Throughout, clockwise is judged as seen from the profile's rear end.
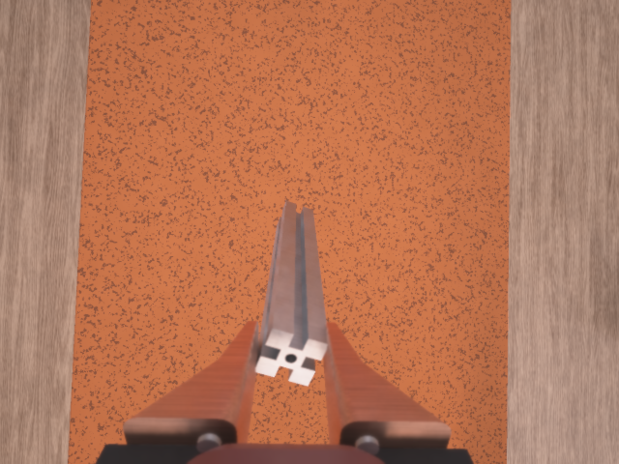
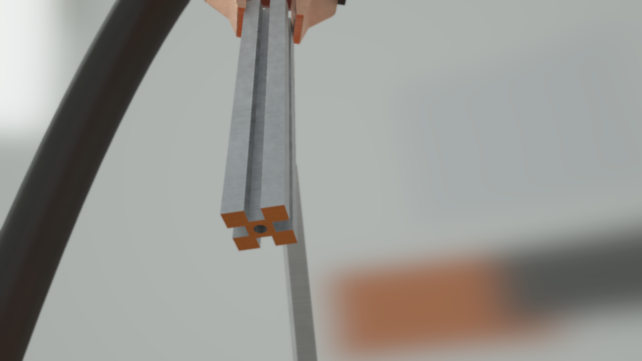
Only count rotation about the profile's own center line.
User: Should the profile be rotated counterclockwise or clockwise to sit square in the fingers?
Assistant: counterclockwise
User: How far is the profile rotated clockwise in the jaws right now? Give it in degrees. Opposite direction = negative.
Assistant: 19
